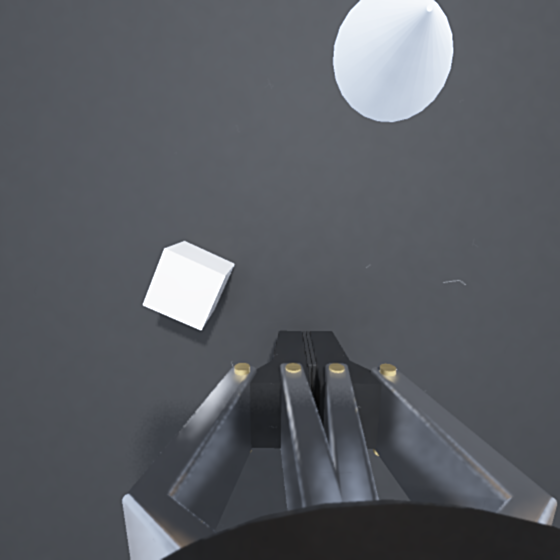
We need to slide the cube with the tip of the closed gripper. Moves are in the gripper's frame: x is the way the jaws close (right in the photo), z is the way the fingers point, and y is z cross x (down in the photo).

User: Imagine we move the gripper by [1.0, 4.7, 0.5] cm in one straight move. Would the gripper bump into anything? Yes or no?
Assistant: No

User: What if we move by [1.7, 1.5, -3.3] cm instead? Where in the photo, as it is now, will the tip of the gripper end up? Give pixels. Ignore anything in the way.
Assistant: [364, 446]
